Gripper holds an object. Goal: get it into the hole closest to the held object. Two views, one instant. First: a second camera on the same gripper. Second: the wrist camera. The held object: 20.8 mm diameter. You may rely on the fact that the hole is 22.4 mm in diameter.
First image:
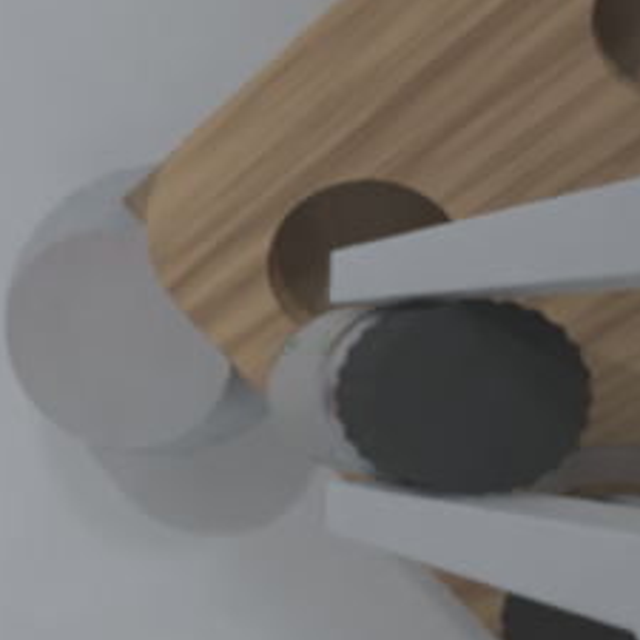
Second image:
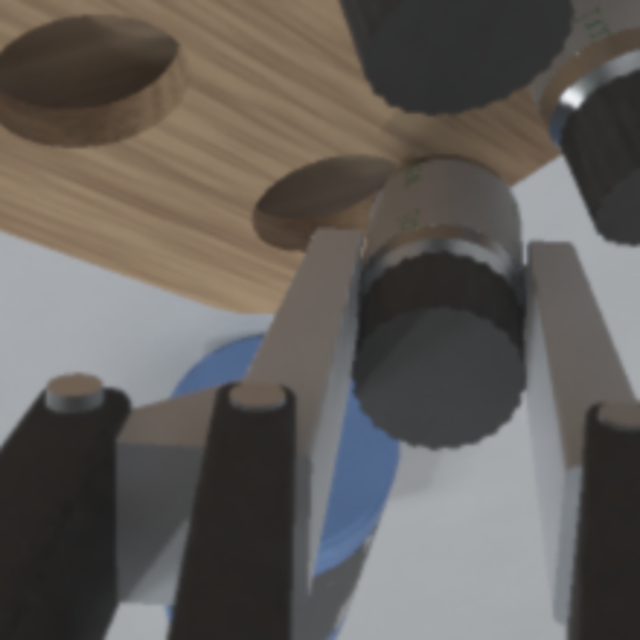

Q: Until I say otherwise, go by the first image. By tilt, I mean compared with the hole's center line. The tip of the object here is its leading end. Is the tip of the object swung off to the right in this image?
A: No.
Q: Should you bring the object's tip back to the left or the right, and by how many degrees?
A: The right, 21.6°
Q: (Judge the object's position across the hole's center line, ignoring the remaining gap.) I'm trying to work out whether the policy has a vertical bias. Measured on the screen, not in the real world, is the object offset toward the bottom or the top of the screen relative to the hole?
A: Bottom
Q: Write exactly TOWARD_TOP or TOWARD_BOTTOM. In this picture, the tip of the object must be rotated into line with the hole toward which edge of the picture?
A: TOWARD_TOP
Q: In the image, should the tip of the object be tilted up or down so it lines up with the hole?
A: up
